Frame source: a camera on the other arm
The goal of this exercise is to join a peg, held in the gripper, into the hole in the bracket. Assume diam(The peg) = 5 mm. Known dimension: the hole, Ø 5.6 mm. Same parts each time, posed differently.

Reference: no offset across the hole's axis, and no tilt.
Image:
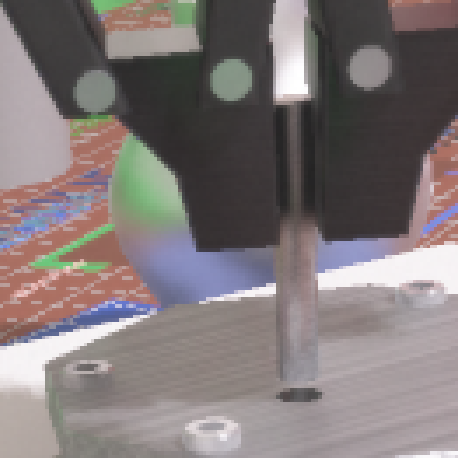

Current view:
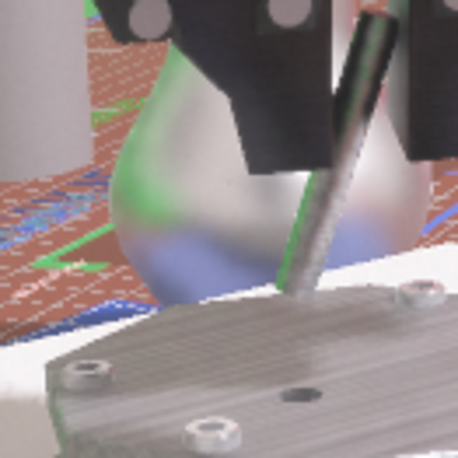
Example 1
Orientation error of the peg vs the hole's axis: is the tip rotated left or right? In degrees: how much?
left, 19 degrees
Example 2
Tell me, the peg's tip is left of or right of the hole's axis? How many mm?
0 mm
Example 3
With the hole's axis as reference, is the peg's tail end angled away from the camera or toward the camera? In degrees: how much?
0 degrees
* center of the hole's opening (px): (299, 395)
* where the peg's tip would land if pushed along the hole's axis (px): (296, 389)
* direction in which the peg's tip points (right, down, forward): [-0.21, 0.88, 0.42]
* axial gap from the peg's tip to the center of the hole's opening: 13 mm

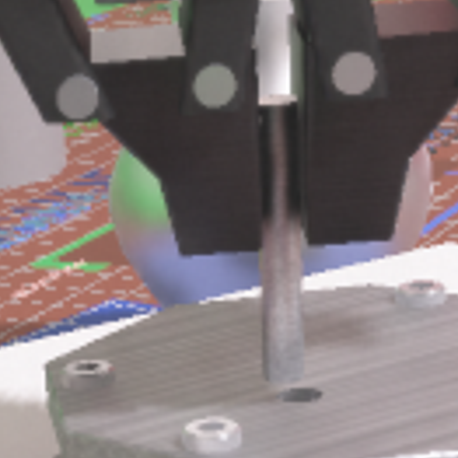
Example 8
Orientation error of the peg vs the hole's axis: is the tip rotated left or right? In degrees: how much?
0 degrees
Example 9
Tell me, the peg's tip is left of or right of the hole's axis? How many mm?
left, 2 mm
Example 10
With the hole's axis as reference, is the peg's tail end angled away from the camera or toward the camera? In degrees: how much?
toward, 2 degrees
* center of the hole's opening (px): (299, 395)
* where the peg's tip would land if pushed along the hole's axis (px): (284, 398)
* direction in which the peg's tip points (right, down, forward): [0.11, 0.90, 0.41]
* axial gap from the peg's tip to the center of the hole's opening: 3 mm

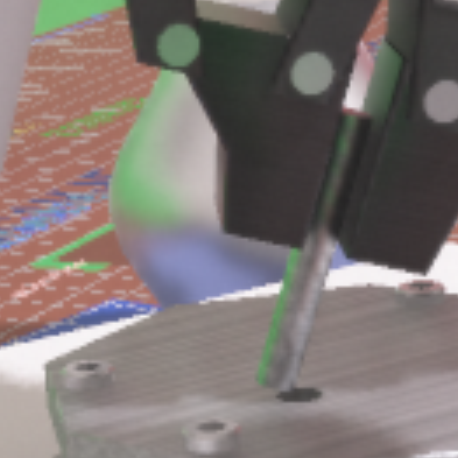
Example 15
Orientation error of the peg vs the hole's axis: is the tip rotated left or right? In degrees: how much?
left, 17 degrees
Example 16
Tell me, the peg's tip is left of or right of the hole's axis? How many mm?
left, 3 mm
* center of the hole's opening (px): (299, 395)
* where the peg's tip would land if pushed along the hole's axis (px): (275, 397)
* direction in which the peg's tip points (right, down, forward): [-0.19, 0.90, 0.39]
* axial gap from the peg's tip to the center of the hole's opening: 2 mm

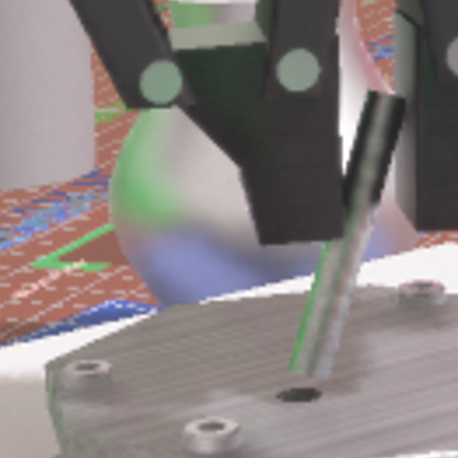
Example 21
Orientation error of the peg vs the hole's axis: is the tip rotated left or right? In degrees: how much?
left, 17 degrees
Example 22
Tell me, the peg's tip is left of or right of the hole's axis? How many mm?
right, 1 mm
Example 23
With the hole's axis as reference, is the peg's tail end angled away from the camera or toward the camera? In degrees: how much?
away, 8 degrees
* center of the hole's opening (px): (299, 395)
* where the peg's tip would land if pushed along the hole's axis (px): (308, 400)
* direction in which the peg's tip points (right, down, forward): [-0.21, 0.93, 0.30]
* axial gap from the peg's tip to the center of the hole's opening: 4 mm

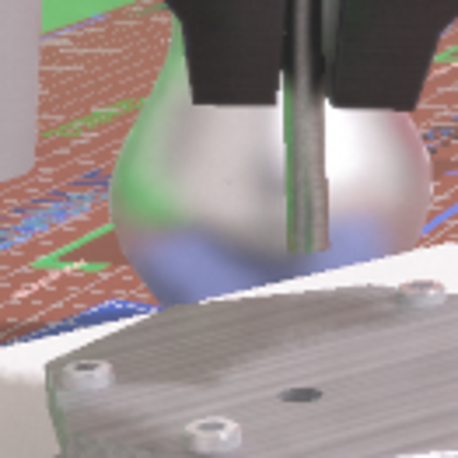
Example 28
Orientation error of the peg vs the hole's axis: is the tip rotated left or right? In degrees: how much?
0 degrees
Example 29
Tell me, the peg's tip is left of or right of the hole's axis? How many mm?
right, 2 mm
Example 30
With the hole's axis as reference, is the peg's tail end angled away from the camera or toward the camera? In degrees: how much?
away, 8 degrees
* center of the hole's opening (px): (299, 395)
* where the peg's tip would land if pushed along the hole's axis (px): (312, 391)
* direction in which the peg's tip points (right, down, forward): [0.08, 0.96, 0.25]
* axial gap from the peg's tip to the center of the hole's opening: 18 mm

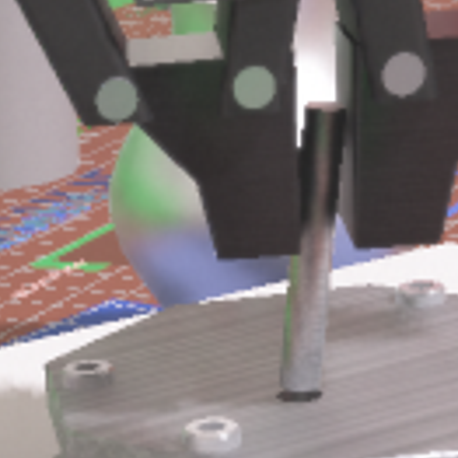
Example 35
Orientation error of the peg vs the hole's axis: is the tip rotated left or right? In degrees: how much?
left, 6 degrees
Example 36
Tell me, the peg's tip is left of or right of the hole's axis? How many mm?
0 mm
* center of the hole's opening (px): (299, 395)
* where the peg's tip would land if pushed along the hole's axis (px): (299, 399)
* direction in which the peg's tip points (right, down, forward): [-0.01, 0.92, 0.40]
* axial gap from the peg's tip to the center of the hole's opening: 2 mm

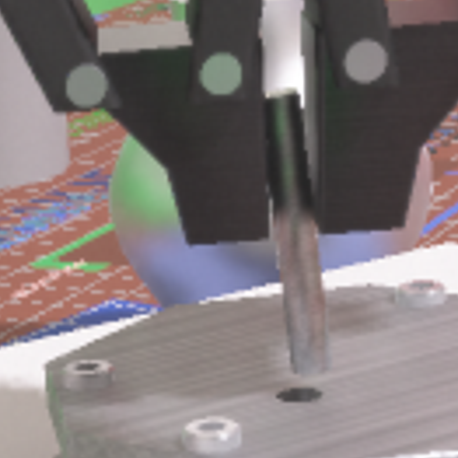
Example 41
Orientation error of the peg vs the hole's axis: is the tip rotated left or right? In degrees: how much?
right, 5 degrees
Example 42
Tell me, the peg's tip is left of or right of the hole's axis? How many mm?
right, 2 mm
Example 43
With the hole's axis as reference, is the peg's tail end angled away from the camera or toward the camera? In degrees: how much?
away, 2 degrees
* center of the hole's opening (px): (299, 395)
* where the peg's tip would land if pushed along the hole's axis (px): (313, 391)
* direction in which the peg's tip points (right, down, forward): [0.19, 0.92, 0.33]
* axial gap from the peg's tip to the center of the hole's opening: 3 mm
